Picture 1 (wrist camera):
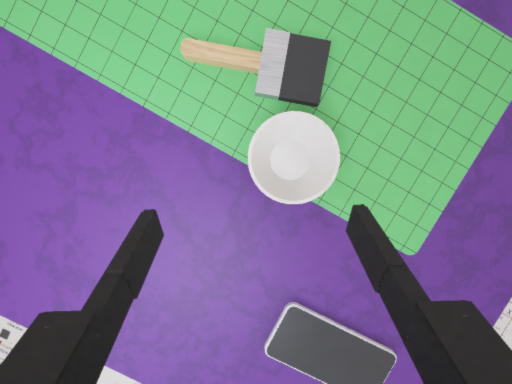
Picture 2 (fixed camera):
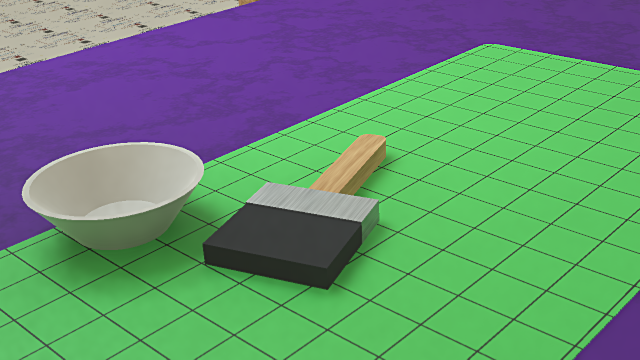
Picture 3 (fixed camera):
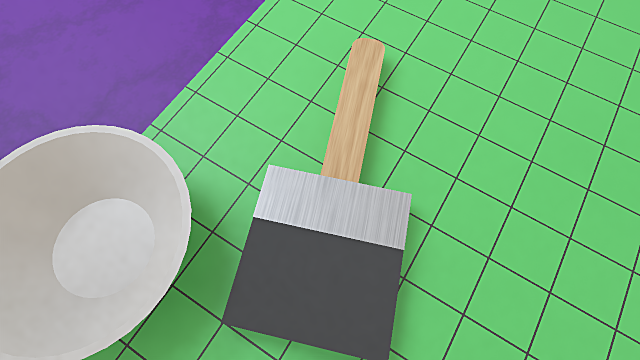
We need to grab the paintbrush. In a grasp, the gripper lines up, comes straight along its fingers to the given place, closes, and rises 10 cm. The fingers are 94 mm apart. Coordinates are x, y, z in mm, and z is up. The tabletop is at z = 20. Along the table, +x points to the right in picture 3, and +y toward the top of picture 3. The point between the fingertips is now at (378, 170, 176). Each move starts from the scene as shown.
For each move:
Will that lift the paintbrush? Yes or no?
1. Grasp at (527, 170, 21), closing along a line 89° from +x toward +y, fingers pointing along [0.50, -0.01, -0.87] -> No
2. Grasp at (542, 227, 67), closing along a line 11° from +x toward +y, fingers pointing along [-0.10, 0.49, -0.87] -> No
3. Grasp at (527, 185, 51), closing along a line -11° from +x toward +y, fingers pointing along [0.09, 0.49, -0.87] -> No
